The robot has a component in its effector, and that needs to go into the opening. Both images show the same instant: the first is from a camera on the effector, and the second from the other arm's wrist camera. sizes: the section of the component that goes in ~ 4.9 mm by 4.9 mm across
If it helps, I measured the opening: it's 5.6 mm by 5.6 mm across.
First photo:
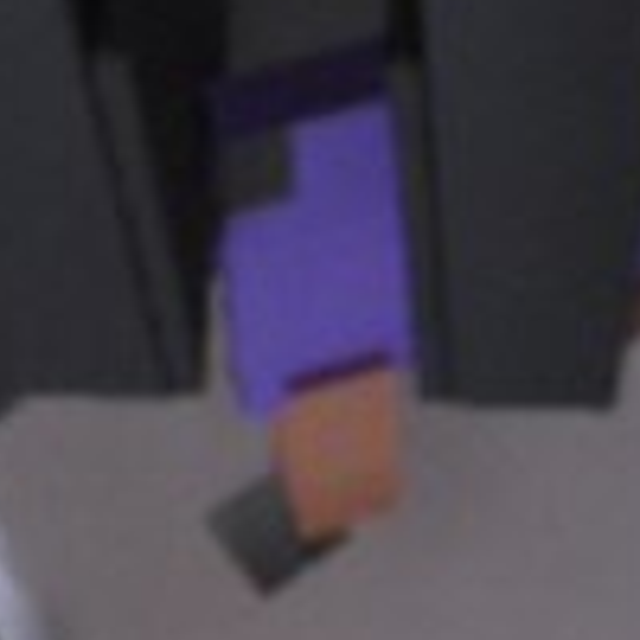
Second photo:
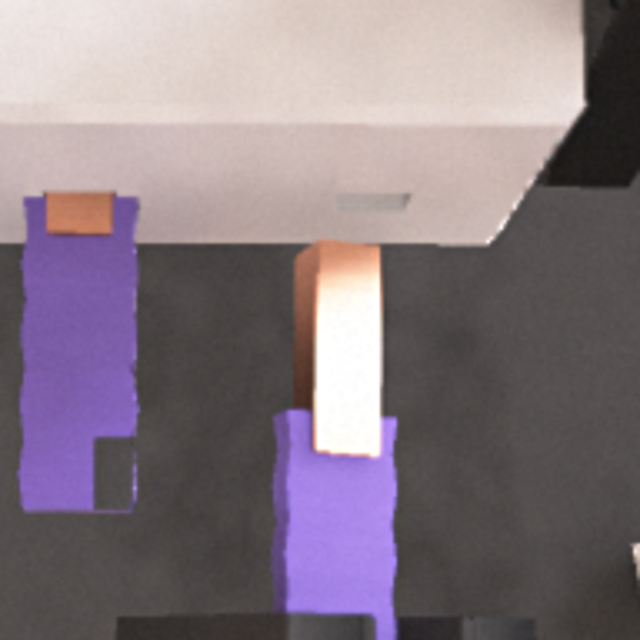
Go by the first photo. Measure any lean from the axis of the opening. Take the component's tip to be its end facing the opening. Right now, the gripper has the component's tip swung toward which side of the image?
Left

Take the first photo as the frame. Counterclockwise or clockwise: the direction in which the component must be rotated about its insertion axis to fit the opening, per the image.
counterclockwise

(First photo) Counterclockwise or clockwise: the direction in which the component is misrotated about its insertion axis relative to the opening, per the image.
clockwise

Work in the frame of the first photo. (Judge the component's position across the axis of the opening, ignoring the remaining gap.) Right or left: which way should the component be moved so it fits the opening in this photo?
left

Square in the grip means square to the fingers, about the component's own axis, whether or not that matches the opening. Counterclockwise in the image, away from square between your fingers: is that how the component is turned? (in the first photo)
Yes

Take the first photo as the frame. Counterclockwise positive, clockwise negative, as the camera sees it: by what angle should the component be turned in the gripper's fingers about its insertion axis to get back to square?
-21°

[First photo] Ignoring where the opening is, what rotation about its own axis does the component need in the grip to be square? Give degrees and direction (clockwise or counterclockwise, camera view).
21° clockwise

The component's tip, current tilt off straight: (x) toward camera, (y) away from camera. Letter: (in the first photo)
y
